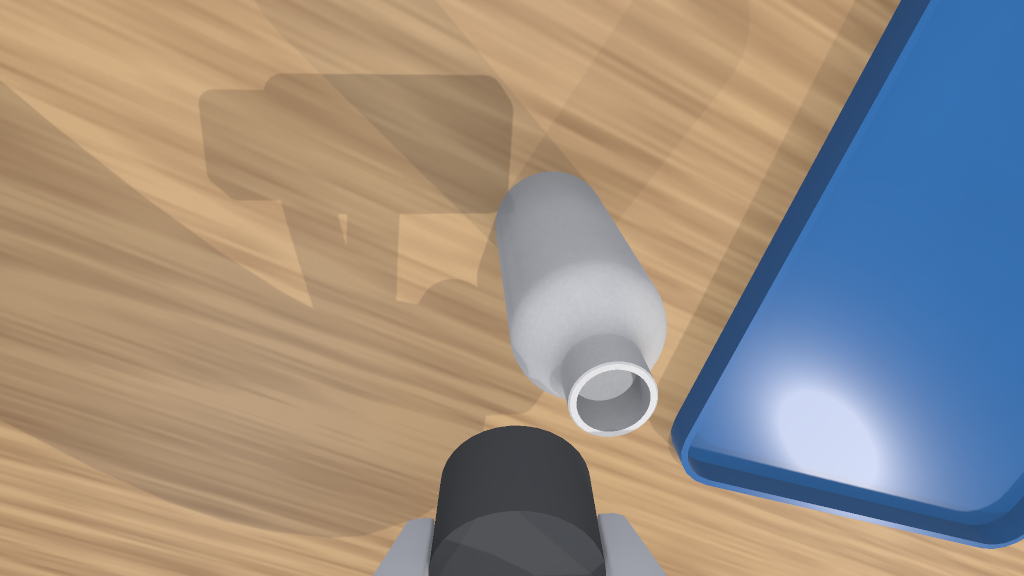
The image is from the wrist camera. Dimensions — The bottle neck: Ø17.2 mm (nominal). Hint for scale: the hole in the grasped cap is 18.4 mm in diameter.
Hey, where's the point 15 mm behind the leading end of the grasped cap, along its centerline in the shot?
(517, 568)
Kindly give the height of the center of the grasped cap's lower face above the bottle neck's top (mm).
25.2 mm
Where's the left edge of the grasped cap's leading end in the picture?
(443, 498)
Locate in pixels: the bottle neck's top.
(613, 401)
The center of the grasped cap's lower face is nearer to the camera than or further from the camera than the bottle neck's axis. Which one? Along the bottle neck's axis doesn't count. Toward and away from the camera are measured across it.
Nearer
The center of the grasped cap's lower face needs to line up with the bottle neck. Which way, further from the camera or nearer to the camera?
Further
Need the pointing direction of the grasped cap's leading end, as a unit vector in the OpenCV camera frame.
[-0.01, -0.42, 0.91]
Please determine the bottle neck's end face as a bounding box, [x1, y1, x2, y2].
[568, 362, 658, 438]
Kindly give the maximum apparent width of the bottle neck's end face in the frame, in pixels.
92 px
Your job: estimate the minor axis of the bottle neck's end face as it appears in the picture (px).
73 px
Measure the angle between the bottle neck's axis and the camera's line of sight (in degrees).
38°
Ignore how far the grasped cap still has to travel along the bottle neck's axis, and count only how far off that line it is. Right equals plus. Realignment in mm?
18.9 mm
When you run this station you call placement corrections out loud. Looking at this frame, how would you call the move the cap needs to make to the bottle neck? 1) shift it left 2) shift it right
2
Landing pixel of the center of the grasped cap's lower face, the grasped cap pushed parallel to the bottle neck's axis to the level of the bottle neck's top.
(505, 387)
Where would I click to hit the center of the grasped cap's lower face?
(515, 485)
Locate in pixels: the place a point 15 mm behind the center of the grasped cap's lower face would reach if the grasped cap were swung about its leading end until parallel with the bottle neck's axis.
(524, 569)
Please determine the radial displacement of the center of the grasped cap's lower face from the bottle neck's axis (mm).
20.7 mm
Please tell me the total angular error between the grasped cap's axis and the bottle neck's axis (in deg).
4°
